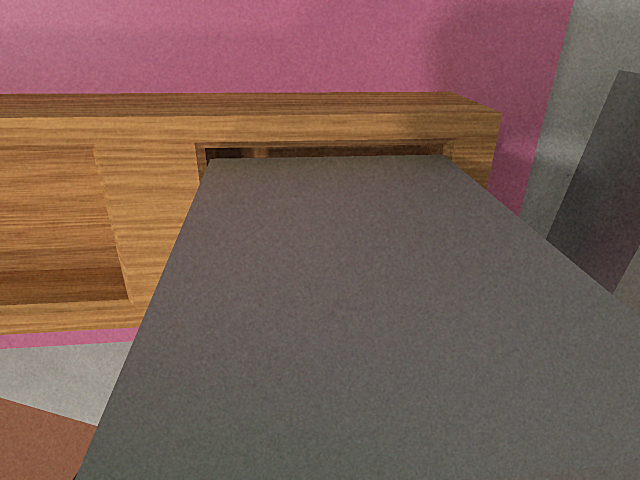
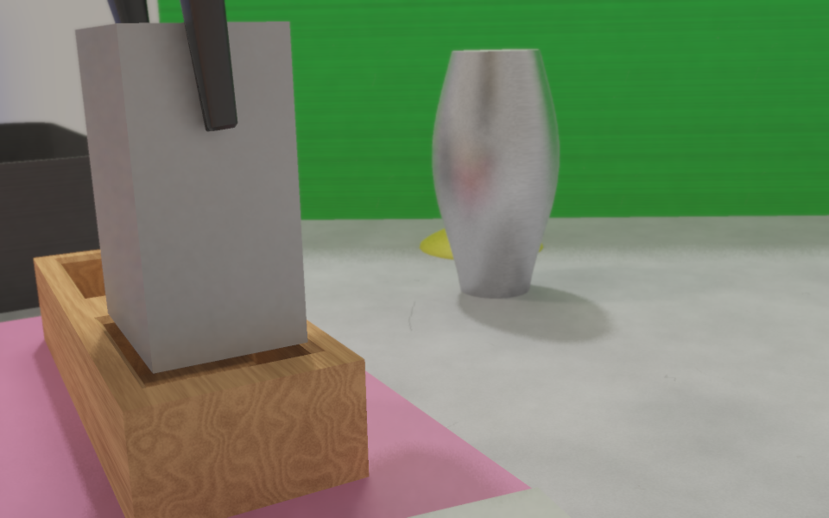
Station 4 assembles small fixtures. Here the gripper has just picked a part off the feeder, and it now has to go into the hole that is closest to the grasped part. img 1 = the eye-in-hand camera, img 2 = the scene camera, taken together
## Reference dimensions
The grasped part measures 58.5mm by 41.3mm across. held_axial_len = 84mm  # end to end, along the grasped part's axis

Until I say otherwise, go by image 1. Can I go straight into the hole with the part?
Yes. It's lined up and straight, so guide it straight in.
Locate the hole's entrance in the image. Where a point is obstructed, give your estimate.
(326, 227)
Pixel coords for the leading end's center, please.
(328, 230)
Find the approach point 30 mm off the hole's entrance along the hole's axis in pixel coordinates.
(342, 288)
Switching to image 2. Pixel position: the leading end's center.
(201, 326)
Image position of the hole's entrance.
(202, 333)
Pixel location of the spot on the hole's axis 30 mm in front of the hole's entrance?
(193, 231)
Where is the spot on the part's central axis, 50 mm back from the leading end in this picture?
(186, 153)
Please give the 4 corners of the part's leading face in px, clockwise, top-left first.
(107, 313), (238, 291), (307, 342), (152, 373)
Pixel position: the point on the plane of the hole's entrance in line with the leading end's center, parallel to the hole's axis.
(202, 333)
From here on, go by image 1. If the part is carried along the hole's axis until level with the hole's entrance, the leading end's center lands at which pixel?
(327, 227)
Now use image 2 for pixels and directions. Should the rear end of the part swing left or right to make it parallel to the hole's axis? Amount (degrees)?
0°
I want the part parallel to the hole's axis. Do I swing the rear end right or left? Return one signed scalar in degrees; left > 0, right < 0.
0
